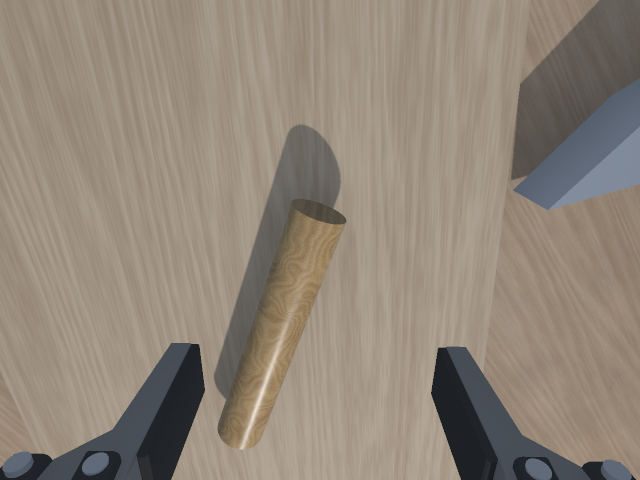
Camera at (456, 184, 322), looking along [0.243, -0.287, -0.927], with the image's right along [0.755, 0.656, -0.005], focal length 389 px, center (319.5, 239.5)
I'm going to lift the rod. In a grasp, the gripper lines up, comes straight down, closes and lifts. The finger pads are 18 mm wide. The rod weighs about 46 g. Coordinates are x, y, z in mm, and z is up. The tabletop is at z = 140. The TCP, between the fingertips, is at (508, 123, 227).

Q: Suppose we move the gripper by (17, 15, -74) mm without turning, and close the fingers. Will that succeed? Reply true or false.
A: false

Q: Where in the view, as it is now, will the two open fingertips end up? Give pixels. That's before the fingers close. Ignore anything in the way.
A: (293, 262) and (440, 264)

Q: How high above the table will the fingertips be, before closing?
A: 13 mm
